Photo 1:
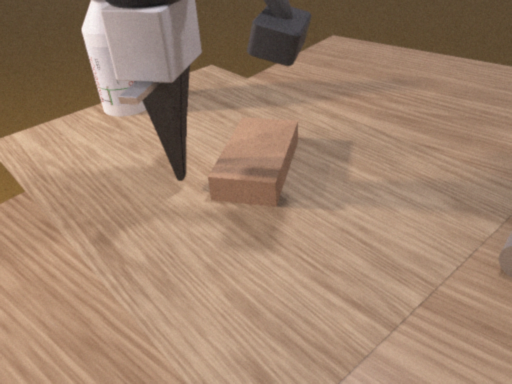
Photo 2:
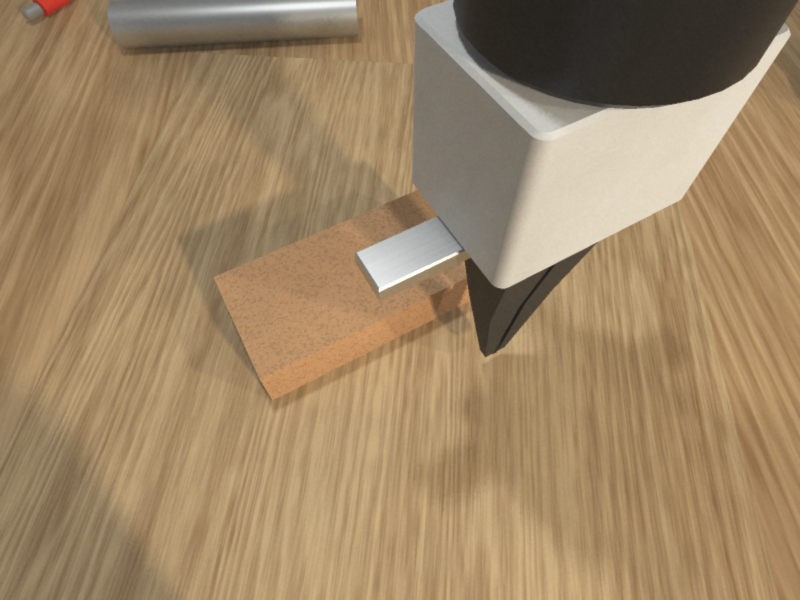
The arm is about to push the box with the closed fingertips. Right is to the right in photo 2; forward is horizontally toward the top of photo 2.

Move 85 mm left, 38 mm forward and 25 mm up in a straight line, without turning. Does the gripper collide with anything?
Yes
